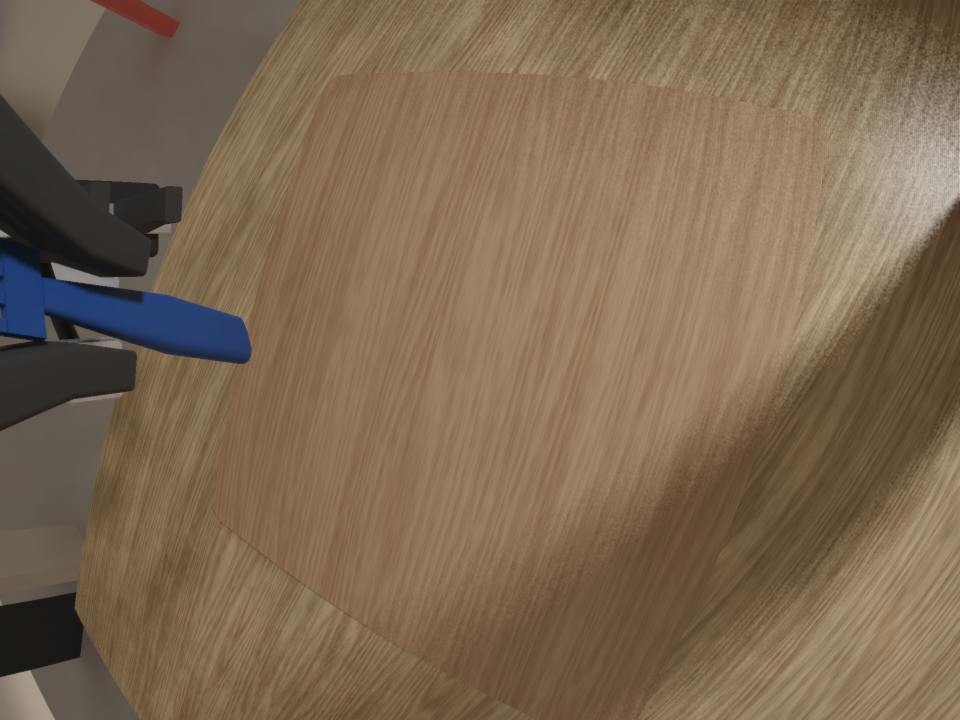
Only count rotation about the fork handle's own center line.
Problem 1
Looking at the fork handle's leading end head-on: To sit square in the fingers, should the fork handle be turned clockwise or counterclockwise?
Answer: counterclockwise
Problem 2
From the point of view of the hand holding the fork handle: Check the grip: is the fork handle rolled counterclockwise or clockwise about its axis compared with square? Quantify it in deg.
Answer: counterclockwise, 22 degrees
